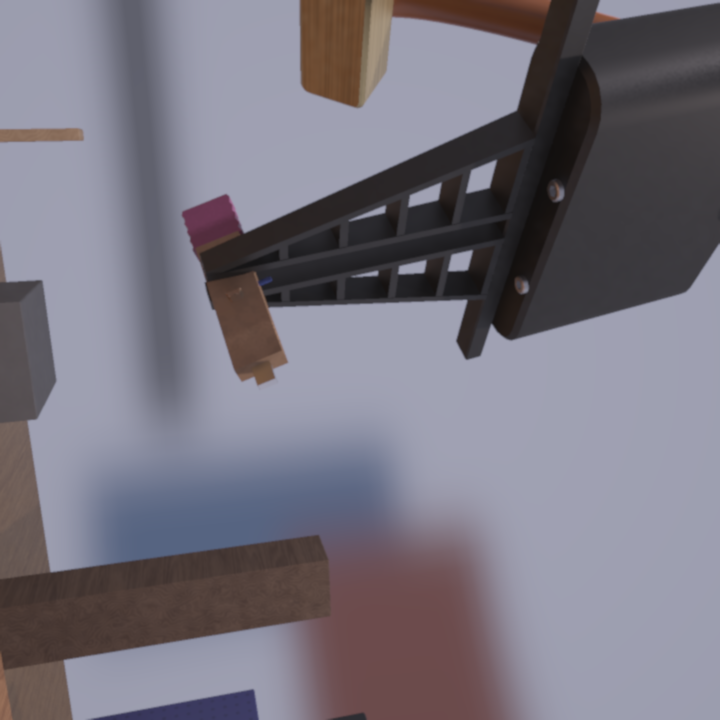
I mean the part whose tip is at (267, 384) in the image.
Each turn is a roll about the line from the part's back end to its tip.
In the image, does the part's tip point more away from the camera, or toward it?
Toward
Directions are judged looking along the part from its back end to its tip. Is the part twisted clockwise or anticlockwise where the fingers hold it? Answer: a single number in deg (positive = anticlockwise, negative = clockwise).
-14
